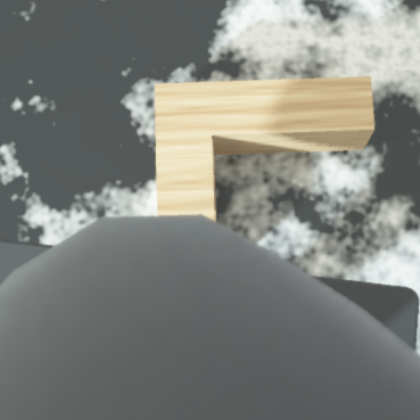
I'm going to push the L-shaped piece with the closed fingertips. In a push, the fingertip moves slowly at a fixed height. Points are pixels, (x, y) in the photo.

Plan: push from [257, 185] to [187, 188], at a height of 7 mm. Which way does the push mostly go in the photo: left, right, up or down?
left

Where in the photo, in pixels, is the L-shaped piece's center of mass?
[234, 152]

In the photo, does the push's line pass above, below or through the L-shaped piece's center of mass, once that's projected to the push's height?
Below it

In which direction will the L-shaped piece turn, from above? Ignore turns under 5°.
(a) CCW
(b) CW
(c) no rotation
b
